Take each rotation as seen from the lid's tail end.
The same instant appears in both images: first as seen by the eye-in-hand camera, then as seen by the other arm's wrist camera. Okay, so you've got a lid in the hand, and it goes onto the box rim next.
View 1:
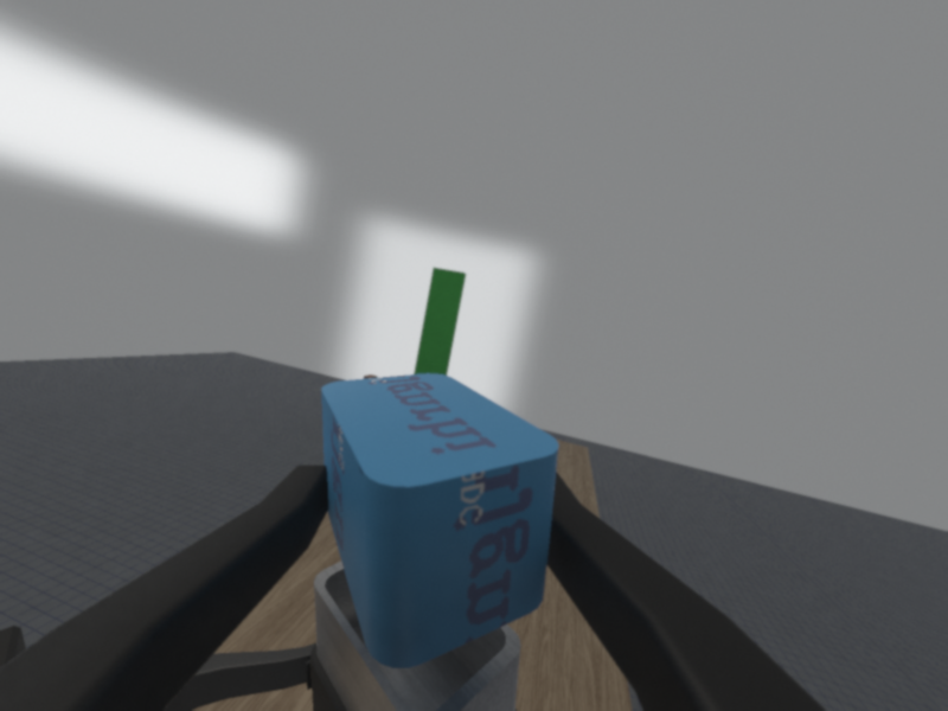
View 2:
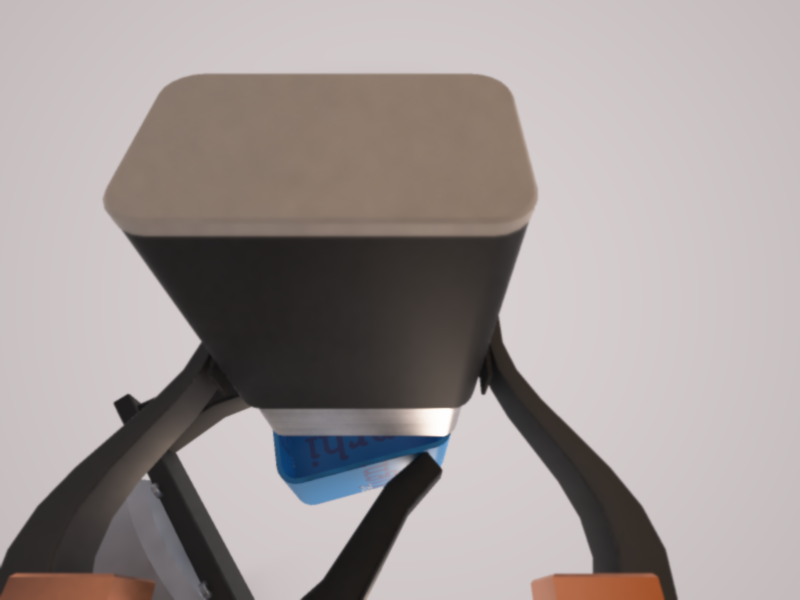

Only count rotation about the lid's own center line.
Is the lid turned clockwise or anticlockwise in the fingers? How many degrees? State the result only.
anticlockwise, 25°

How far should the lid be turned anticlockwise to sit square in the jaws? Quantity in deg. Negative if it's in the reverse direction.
-25
